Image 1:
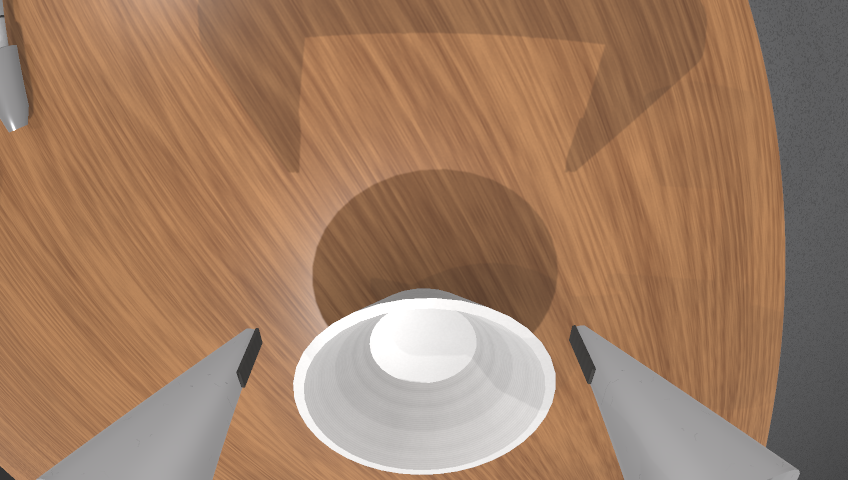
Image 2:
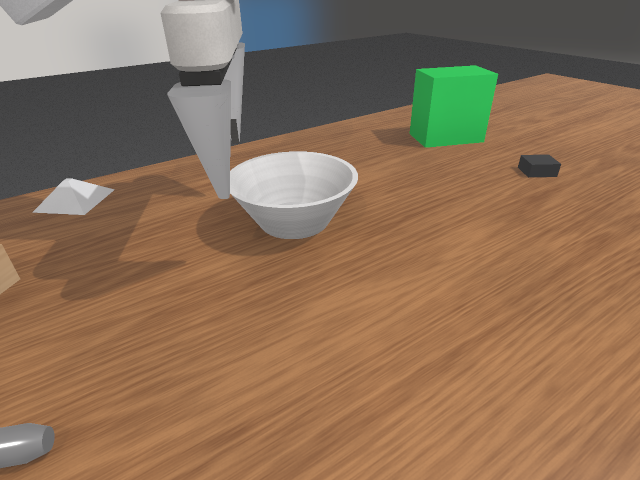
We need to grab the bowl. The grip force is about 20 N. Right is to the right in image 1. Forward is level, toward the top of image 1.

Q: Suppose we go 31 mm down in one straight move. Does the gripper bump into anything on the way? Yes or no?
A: No
